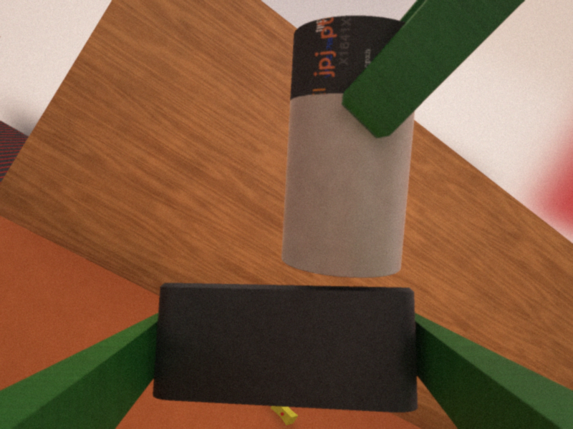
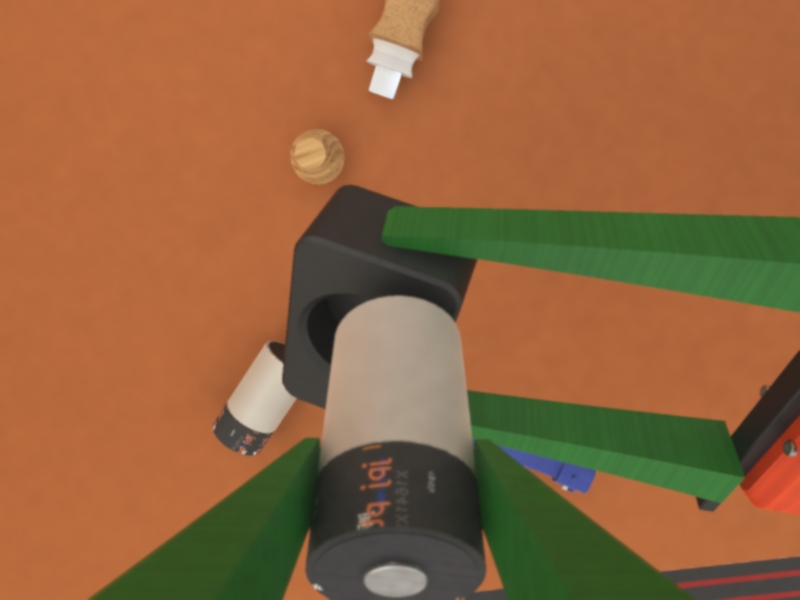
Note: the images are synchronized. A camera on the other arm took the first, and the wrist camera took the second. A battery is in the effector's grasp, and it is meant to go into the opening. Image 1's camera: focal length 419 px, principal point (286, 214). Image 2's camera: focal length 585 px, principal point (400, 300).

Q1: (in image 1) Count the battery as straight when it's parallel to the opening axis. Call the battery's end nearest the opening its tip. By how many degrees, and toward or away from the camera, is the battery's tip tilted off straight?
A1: 16 degrees, away from the camera.
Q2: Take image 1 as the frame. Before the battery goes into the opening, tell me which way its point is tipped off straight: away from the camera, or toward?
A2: Away
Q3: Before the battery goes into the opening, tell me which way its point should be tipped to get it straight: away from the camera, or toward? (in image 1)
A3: Toward
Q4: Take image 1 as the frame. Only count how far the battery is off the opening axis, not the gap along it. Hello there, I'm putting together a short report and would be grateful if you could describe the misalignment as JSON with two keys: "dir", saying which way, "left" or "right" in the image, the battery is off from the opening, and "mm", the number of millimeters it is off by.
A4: {"dir": "right", "mm": 12.7}
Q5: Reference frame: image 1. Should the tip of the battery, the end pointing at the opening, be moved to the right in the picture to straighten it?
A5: Yes
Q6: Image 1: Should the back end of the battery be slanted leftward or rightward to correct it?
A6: It should be slanted leftward.
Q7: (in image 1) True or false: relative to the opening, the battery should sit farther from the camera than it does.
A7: True
